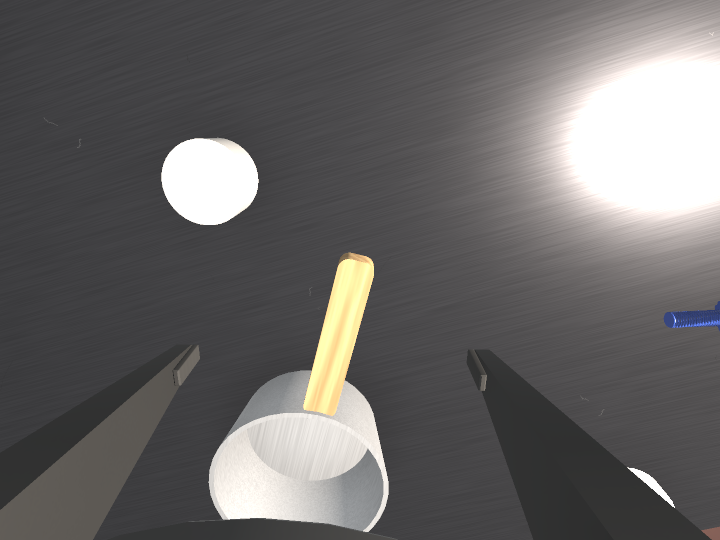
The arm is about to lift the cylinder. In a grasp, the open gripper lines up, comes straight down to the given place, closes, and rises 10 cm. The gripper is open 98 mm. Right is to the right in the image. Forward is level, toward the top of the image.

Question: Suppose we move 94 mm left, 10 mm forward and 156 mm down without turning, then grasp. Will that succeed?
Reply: No

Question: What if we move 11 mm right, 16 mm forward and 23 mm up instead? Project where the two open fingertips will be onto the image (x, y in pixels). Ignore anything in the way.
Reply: [200, 342] and [524, 347]

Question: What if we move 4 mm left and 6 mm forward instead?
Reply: [185, 336] and [455, 340]
